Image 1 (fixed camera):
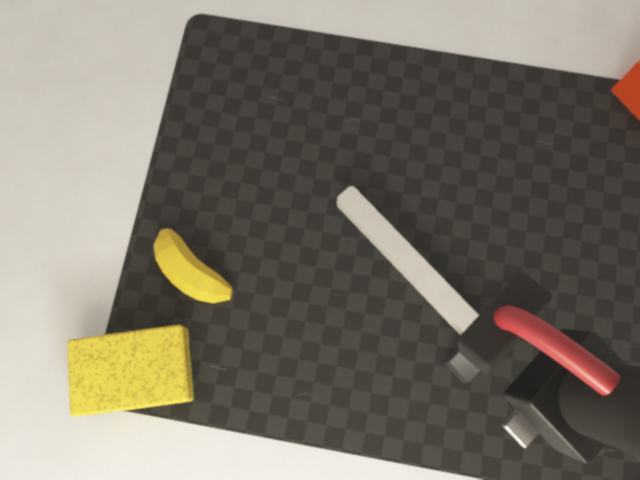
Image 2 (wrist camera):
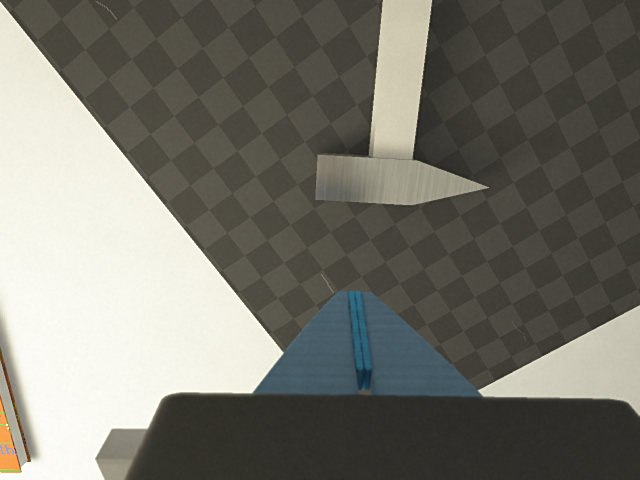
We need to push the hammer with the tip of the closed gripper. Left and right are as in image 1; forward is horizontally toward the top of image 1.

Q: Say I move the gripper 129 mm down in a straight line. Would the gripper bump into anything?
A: Yes
